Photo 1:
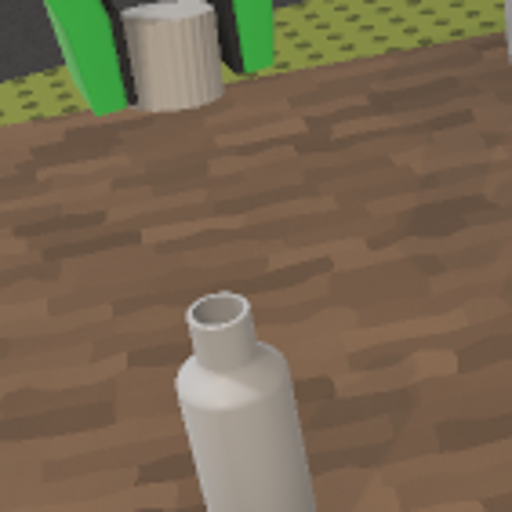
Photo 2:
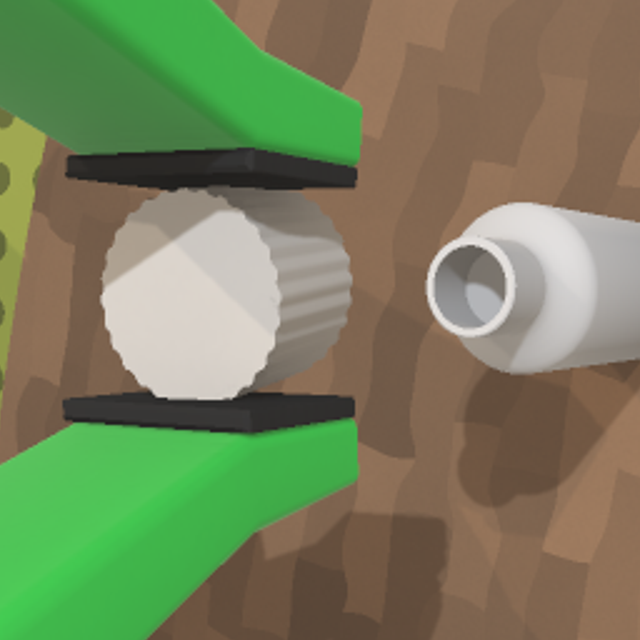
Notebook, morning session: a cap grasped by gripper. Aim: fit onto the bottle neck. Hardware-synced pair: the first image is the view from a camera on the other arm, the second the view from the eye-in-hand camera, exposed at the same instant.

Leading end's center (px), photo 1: (174, 97)
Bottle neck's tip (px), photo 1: (217, 310)
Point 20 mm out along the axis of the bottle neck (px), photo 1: (199, 222)
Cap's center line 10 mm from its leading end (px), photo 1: (168, 43)
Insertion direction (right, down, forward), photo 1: [0.10, 0.90, 0.43]
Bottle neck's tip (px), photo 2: (469, 287)
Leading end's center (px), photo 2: (267, 281)
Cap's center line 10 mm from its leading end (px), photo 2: (218, 292)
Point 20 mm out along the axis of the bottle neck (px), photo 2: (394, 285)
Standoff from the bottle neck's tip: 46.1 mm
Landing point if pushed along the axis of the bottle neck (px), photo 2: (469, 286)
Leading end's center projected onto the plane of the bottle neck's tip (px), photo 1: (217, 310)
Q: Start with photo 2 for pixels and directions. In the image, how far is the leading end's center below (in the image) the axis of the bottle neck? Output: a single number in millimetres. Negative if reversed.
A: 0.0
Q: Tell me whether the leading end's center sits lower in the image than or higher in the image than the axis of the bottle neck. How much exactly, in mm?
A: 0.0 mm
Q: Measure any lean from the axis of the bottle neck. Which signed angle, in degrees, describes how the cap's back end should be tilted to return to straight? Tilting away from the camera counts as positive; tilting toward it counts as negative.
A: +8°
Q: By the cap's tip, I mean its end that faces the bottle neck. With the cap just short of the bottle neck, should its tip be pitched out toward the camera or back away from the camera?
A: Out toward the camera
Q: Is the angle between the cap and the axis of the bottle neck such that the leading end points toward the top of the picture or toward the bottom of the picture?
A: Up
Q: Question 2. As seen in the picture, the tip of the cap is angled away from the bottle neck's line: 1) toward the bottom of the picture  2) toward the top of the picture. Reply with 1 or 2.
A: 2
